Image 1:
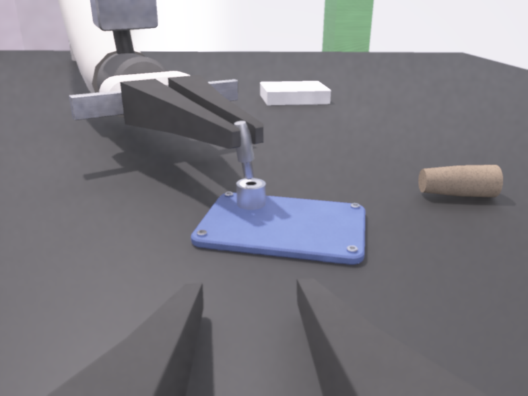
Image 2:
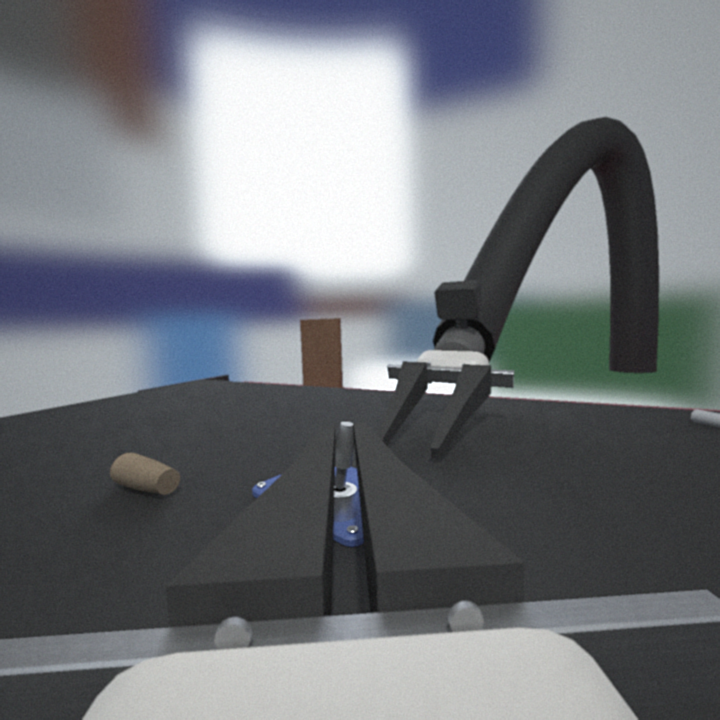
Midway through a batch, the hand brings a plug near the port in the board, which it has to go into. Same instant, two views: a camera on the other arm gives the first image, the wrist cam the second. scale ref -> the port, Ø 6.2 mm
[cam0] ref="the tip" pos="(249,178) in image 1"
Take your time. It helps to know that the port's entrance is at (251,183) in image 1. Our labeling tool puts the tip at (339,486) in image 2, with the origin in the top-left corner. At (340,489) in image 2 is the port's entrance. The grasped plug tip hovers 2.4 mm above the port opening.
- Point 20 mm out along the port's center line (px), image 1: (250,147)
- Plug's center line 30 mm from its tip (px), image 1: (240,125)
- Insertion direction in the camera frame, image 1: [-0.01, 0.91, 0.41]
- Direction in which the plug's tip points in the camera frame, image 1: [0.13, 0.89, 0.44]
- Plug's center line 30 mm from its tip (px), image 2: (346,426)
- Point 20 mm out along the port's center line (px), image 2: (338,449)
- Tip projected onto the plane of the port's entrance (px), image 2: (339,491)
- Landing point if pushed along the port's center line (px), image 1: (249,182)
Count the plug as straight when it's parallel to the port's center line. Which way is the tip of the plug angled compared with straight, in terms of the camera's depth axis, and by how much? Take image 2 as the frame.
Away from the camera, 3°
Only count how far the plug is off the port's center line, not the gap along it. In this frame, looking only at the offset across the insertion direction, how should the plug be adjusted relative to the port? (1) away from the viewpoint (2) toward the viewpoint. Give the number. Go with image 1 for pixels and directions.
2
